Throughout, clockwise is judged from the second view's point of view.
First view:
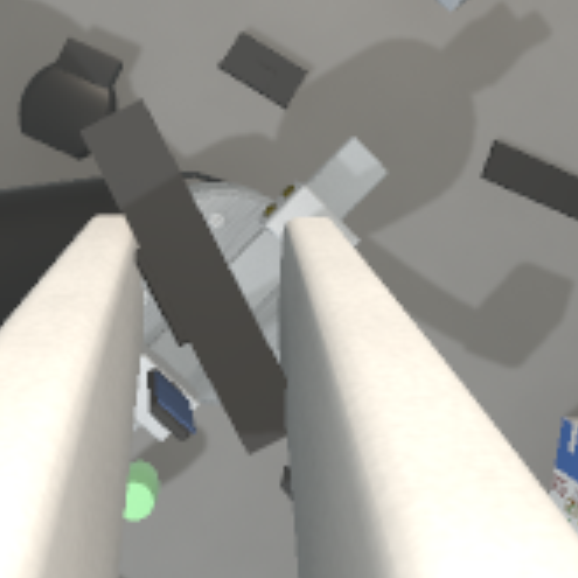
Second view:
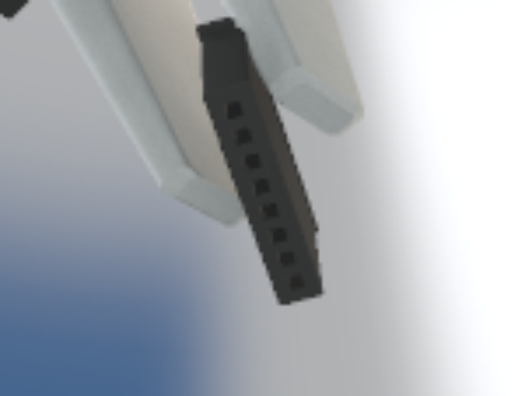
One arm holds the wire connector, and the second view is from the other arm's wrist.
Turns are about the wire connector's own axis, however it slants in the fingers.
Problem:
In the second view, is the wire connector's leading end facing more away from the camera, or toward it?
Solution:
Toward
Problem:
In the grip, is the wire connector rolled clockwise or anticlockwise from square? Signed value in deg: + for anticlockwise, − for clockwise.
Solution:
-28
